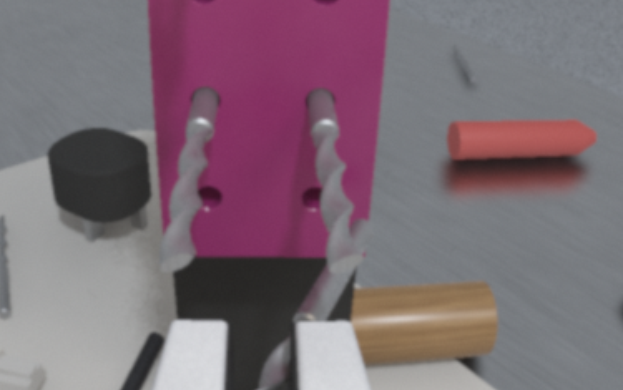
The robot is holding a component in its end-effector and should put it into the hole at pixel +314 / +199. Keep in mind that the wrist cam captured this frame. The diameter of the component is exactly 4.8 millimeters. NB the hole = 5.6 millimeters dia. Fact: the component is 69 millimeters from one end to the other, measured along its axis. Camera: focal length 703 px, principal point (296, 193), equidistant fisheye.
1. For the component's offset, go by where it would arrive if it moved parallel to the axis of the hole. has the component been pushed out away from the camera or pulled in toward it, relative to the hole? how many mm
pushed out away from the camera, 2 mm

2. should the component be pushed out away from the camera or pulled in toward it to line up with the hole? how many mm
pulled in toward the camera, 2 mm

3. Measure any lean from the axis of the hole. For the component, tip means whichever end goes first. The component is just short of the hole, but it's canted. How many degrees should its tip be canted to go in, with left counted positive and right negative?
+24°

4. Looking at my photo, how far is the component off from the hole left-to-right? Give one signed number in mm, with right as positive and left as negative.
+9 mm

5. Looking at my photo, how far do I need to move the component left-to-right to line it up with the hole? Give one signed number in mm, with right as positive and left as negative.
-9 mm
